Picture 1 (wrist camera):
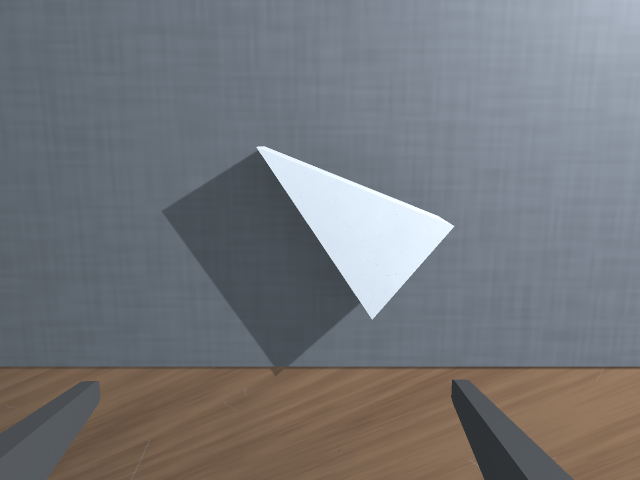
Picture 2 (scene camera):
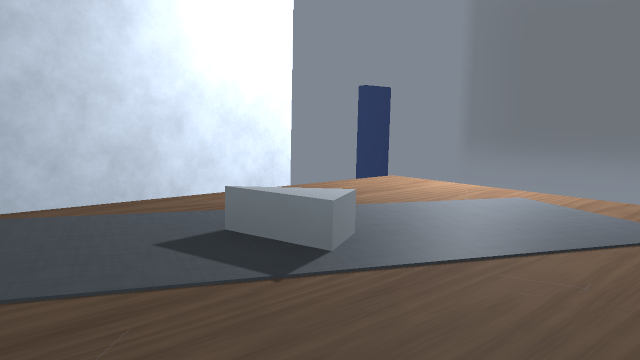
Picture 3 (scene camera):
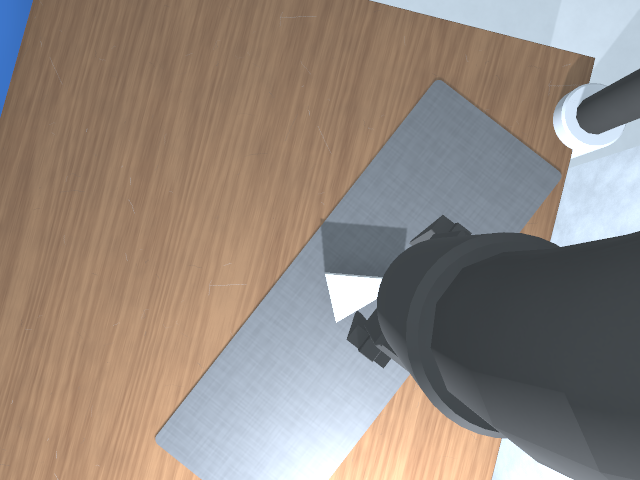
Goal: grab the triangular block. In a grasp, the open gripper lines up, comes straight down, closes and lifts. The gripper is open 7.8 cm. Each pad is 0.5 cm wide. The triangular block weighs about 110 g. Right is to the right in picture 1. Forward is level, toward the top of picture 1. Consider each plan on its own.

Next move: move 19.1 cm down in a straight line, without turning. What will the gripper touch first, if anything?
The triangular block

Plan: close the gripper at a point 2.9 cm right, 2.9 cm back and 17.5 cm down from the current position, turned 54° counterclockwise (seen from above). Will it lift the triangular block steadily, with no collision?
No

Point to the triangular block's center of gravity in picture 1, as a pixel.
(359, 226)

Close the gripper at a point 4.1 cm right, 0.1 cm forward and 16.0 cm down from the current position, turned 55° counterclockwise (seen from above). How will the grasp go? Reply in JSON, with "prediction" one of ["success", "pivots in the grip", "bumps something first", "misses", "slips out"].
{"prediction": "success"}

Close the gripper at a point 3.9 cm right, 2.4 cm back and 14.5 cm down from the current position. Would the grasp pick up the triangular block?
No.

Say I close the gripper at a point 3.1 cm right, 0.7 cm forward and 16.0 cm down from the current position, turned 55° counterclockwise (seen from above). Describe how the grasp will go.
It's held firmly, and lifts cleanly.
